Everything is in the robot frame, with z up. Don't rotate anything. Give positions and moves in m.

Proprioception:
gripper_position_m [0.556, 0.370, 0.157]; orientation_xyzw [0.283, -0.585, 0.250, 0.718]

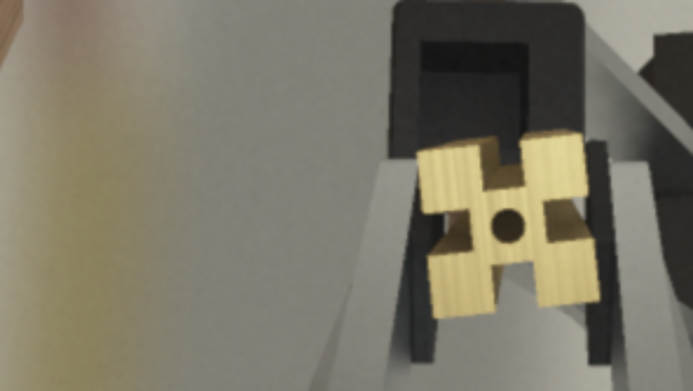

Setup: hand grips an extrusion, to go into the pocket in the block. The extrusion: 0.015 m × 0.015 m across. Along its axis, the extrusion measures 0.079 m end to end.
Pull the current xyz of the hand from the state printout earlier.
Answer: [0.556, 0.370, 0.157]
